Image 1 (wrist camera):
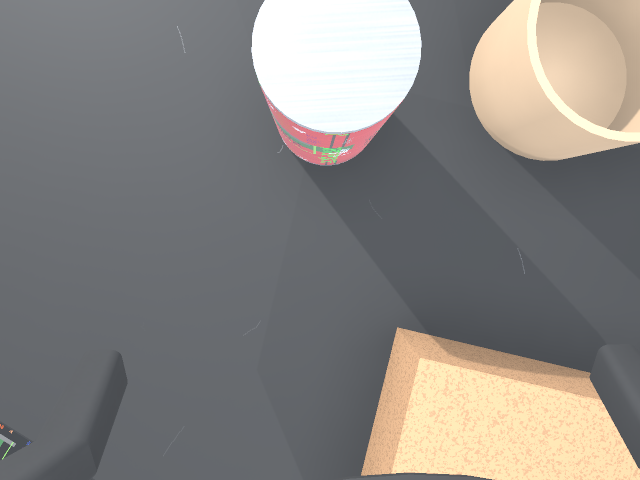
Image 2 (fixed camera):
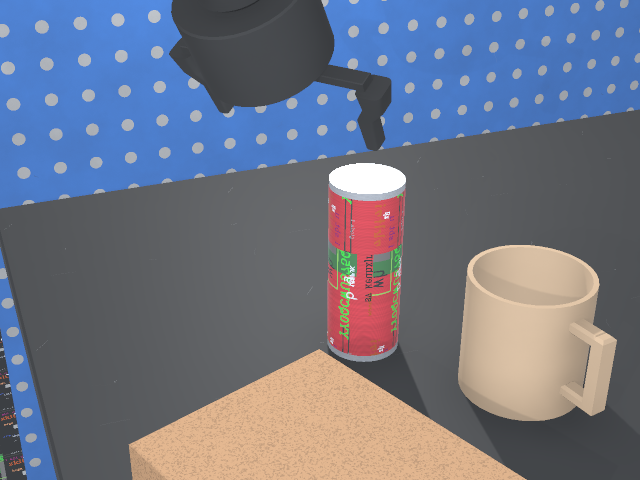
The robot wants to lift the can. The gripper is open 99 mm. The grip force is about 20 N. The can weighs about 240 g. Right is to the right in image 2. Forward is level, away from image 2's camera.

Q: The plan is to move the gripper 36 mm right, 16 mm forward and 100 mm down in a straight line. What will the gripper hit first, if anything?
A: Nothing
